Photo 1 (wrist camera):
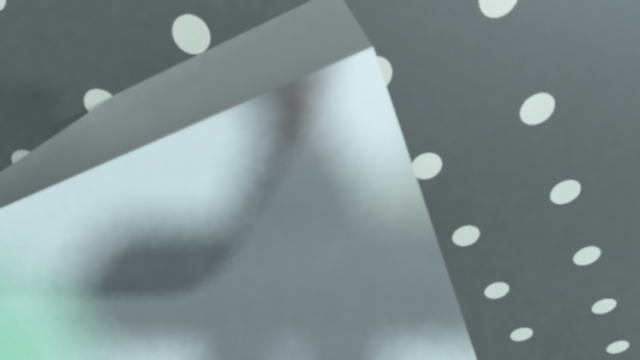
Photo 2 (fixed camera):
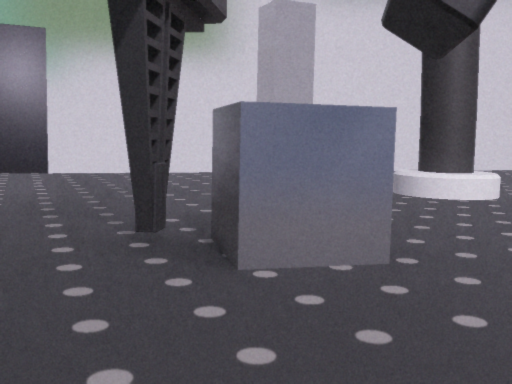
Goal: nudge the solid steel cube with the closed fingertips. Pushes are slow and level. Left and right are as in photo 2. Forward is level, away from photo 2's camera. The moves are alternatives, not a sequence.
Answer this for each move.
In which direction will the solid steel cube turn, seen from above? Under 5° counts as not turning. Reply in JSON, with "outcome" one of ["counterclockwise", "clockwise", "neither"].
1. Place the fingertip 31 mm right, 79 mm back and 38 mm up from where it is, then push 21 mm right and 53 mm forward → {"outcome": "clockwise"}
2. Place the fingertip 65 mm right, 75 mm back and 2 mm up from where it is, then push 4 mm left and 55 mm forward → {"outcome": "neither"}
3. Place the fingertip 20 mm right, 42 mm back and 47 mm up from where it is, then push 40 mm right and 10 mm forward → {"outcome": "counterclockwise"}
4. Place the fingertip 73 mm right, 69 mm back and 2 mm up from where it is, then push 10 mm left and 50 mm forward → {"outcome": "neither"}
